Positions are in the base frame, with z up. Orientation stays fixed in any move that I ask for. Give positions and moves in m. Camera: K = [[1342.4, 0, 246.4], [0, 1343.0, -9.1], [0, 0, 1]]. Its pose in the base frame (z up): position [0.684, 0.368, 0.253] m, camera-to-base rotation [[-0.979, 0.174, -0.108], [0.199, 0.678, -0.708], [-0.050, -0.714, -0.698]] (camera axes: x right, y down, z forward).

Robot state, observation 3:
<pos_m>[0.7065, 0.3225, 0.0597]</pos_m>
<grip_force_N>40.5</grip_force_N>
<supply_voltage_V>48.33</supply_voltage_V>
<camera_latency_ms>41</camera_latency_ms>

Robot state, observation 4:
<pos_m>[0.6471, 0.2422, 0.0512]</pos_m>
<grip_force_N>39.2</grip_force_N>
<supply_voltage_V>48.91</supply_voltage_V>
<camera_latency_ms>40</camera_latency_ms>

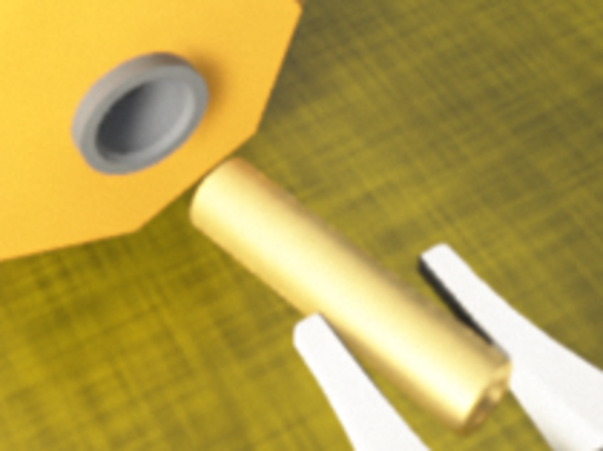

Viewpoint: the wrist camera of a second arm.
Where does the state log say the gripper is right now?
[0.6471, 0.2422, 0.0512]

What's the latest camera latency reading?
40 ms

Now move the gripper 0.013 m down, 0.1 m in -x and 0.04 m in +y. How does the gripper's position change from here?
[-0.1000, 0.0400, -0.0130]

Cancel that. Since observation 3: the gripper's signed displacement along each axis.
[-0.0594, -0.0803, -0.0085]

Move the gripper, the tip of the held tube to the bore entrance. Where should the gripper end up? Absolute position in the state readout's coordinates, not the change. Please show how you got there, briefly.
Now at [0.6471, 0.2422, 0.0512]
Move by [0.0111, -0.0205, -0.0002]
x: 0.6471 + 0.0111 = 0.6582
y: 0.2422 - 0.0205 = 0.2217
z: 0.0512 - 0.0002 = 0.0510
Answer: [0.6582, 0.2217, 0.0510]
